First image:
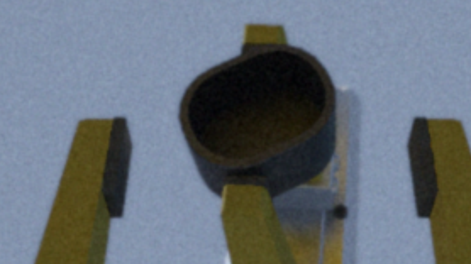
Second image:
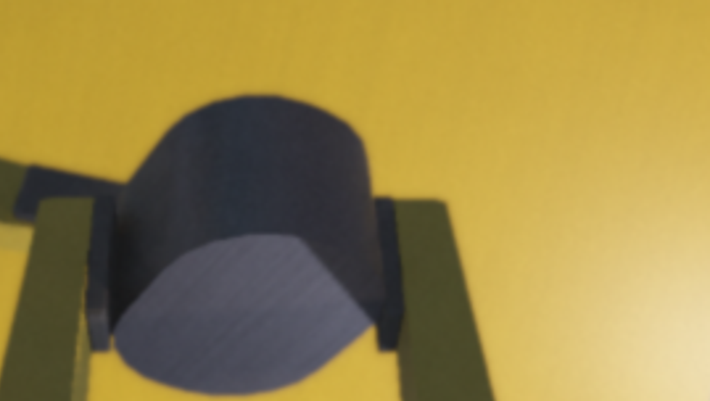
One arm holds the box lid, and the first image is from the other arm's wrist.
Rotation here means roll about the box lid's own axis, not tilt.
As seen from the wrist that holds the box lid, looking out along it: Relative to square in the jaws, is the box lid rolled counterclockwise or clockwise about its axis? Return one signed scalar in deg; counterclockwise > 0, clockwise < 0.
-30
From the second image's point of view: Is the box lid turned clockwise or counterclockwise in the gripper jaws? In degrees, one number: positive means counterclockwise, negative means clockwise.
-30
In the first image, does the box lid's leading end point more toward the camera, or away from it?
Toward
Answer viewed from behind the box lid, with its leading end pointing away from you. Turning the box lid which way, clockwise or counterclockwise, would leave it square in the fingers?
Counterclockwise
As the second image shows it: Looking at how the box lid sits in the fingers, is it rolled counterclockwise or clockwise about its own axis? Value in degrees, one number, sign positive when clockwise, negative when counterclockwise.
30
